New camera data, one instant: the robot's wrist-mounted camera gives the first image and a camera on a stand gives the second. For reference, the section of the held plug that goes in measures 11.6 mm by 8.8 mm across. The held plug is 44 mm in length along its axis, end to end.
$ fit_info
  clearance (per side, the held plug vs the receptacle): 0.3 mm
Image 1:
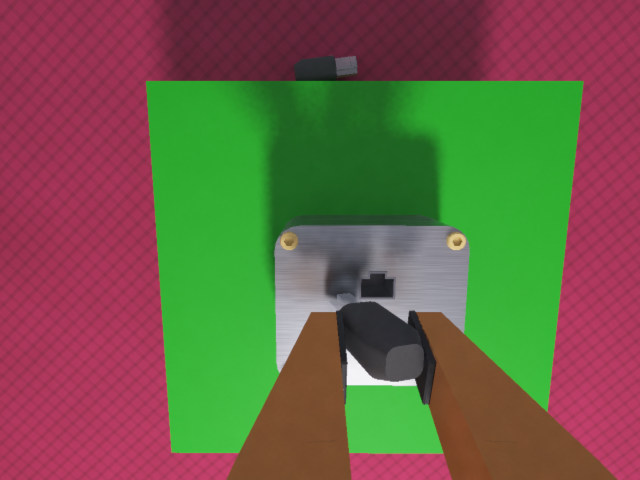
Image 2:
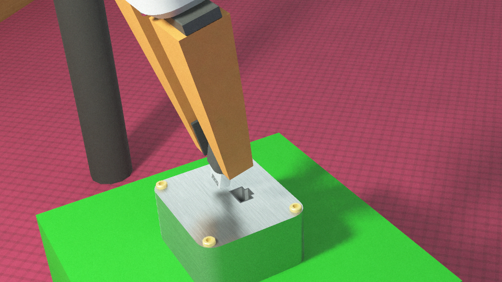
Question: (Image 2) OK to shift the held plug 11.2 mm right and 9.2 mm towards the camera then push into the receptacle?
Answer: Not yet. Swing the held plug's rear end 8° left and 15° away from the camera, pivoting on its tip. Then make that move, and push it straight in.

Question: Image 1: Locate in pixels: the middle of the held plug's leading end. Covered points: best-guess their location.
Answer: [342, 308]

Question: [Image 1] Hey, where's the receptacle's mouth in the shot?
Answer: [377, 288]

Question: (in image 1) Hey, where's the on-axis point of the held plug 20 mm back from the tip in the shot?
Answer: [365, 328]

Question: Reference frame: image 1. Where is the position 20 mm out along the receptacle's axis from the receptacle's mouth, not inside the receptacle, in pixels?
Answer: [387, 306]

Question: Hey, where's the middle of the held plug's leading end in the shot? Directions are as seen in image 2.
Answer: [219, 180]

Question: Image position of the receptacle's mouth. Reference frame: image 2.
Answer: [241, 194]

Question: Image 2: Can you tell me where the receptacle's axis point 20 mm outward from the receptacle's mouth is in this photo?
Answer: [238, 164]

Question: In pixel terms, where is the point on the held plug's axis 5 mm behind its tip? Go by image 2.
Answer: [220, 174]

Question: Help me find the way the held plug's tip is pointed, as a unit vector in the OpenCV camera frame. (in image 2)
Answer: [-0.11, 0.69, 0.71]

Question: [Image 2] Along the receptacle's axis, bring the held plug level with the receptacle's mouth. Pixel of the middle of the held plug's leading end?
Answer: [220, 187]

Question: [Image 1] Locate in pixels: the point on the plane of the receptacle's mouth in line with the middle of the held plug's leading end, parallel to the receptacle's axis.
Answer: [342, 303]

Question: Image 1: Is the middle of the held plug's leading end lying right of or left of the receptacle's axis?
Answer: left

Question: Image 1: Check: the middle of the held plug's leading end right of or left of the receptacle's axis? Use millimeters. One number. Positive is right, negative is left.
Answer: -14.5

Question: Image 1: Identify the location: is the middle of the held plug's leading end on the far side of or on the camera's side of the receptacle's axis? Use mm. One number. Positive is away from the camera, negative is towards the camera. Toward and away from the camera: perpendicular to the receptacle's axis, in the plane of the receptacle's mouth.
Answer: +1.5

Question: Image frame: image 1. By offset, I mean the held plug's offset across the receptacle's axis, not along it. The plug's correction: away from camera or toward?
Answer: Toward the camera.
